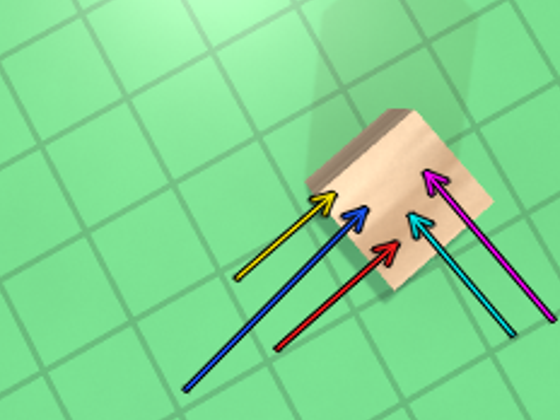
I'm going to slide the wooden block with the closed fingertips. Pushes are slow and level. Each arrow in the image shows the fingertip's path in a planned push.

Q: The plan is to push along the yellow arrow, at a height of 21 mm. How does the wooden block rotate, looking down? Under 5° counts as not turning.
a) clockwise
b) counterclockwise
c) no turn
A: a
